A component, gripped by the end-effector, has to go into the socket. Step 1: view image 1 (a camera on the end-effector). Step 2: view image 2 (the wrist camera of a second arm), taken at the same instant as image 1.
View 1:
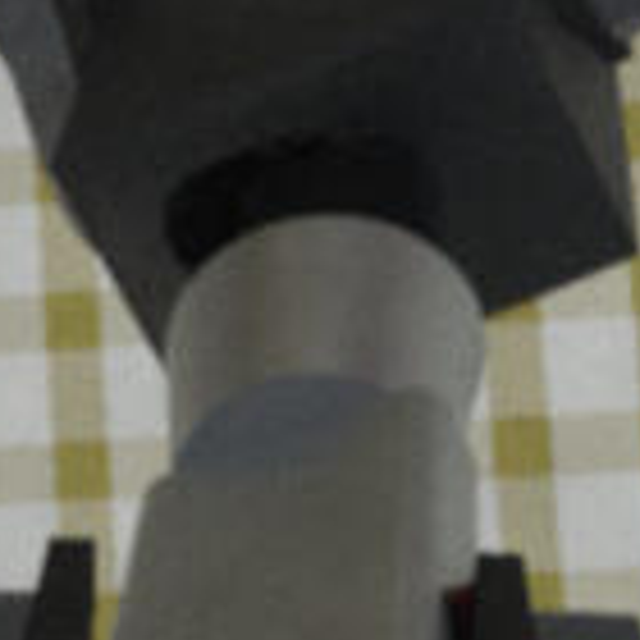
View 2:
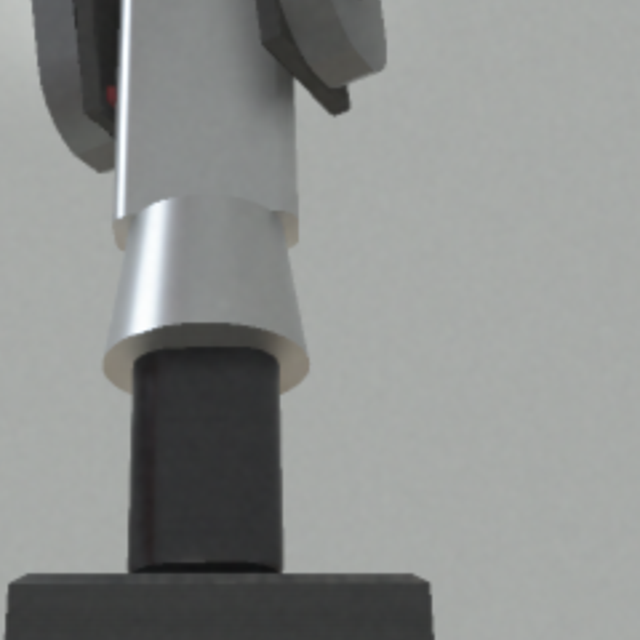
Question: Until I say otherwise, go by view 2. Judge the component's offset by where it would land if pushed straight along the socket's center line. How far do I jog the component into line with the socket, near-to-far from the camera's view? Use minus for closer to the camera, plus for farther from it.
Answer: -0.7 mm

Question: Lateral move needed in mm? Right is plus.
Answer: 5.7 mm

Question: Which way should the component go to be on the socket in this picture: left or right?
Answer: right

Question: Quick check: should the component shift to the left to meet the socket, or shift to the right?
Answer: It should shift to the right.
